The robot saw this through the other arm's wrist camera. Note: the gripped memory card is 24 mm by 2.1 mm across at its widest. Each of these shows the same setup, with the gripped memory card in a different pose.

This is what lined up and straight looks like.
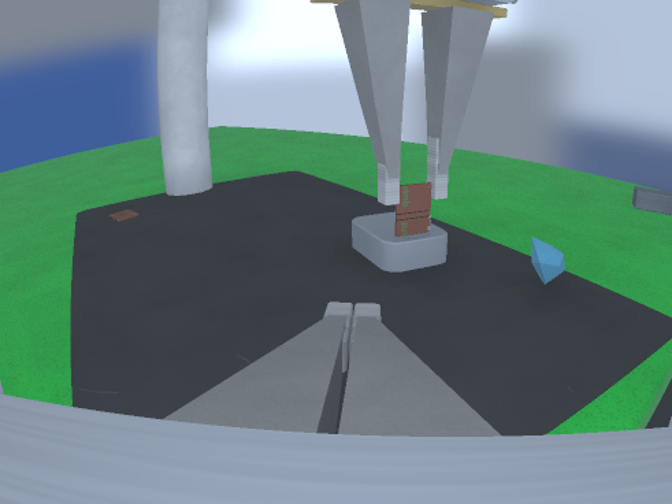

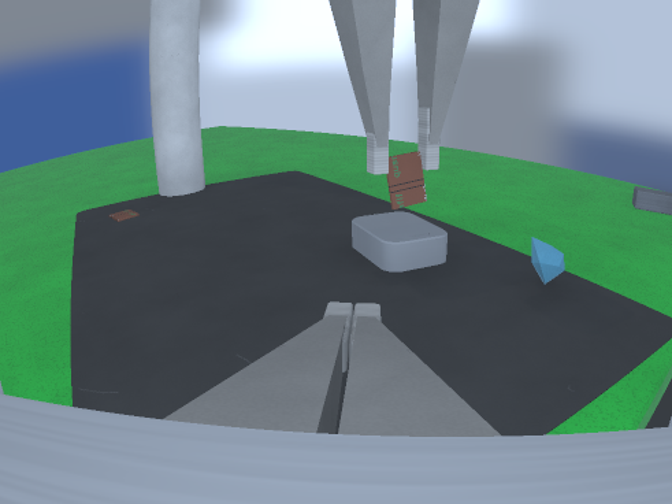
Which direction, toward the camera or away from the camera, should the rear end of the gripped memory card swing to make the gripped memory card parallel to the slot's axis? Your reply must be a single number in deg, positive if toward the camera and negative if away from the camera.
2
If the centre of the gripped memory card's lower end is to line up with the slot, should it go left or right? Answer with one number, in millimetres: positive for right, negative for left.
2
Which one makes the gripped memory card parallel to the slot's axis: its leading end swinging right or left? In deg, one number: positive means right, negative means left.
-9
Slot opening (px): [412, 236]

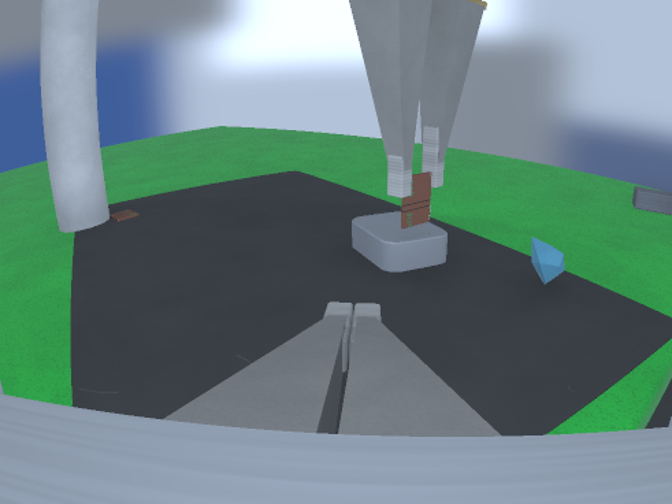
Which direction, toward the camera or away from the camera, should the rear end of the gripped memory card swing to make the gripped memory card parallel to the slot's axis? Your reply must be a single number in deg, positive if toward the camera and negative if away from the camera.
0
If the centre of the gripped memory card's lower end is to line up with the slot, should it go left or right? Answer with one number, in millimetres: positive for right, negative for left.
-2
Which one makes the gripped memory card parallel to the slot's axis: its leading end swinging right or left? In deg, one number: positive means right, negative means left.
0
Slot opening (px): [412, 236]

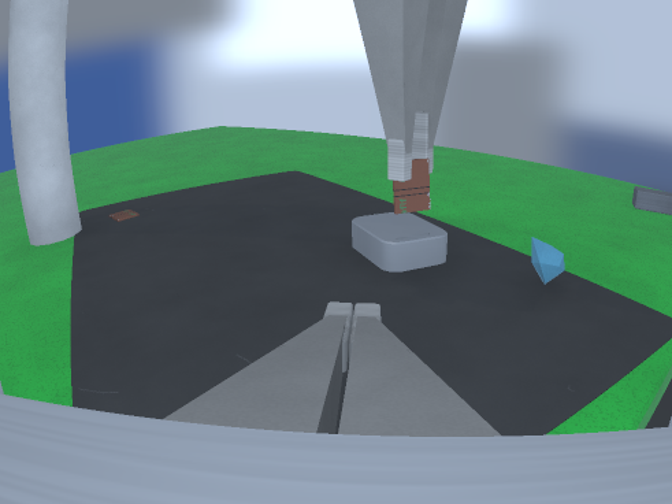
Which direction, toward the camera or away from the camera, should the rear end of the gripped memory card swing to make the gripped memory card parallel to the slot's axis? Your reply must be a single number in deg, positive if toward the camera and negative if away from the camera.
4
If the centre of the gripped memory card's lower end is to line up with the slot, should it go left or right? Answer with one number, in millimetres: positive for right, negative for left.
0
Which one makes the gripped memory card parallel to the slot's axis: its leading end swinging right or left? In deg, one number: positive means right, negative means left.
-3
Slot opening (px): [412, 236]

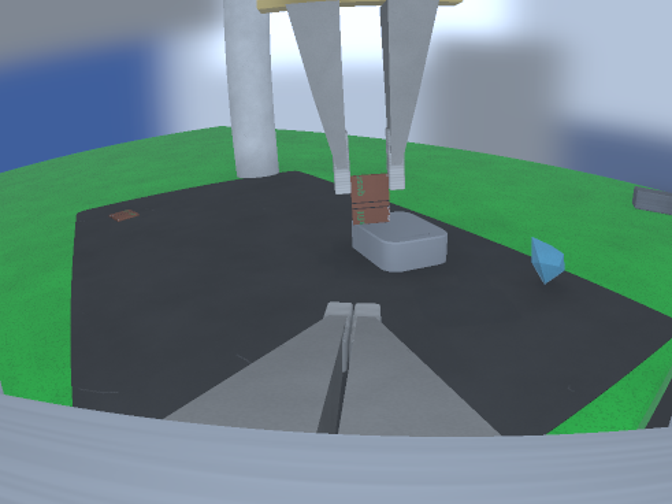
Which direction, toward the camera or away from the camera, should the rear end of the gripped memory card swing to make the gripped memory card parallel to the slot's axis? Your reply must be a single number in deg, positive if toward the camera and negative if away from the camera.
-1
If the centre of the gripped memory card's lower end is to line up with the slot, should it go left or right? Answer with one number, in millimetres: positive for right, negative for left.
26
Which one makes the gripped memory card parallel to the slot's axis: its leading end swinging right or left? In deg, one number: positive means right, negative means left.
-2
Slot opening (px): [412, 236]
